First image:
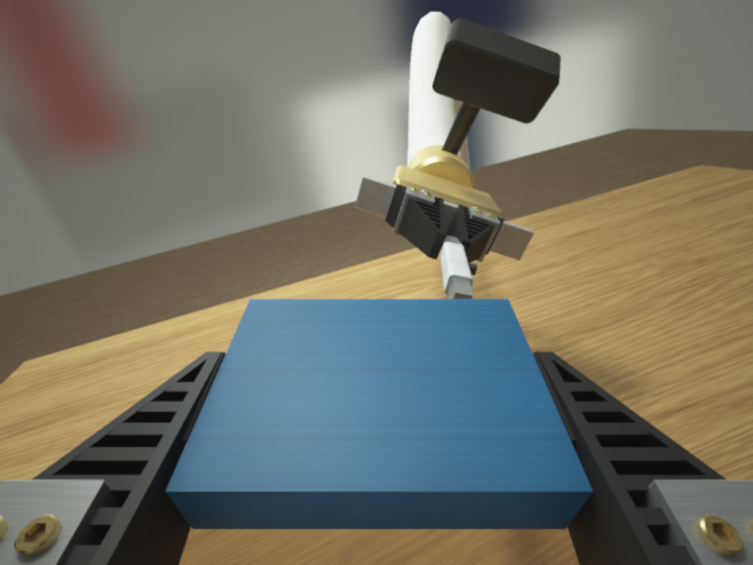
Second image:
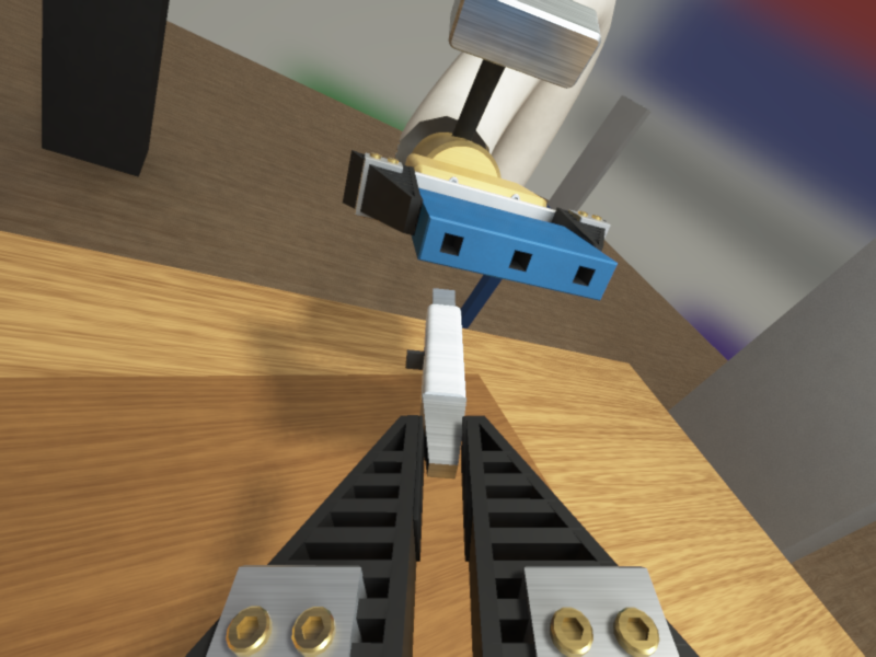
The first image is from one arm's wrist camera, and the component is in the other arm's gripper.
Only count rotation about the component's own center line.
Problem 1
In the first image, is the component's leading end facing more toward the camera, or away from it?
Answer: Toward
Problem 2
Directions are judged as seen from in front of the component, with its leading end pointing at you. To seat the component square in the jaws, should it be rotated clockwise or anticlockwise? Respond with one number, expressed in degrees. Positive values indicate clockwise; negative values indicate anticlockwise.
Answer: 7
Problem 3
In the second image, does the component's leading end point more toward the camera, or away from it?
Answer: Away
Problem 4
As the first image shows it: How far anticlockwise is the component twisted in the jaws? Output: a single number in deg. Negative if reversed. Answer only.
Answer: 7
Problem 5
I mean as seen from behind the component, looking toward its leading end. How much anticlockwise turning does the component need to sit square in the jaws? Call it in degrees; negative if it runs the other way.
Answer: 7
